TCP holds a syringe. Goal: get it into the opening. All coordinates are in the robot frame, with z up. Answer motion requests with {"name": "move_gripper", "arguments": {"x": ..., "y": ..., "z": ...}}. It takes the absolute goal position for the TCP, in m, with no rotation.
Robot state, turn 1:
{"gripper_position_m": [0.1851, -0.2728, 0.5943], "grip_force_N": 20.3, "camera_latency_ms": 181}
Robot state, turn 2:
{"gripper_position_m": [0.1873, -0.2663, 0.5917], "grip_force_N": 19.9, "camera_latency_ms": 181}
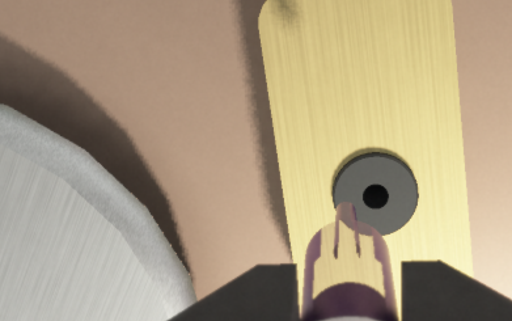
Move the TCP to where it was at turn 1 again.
{"name": "move_gripper", "arguments": {"x": 0.1851, "y": -0.2728, "z": 0.5943}}
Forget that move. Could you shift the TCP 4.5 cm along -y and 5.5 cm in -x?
{"name": "move_gripper", "arguments": {"x": 0.1323, "y": -0.3113, "z": 0.5917}}
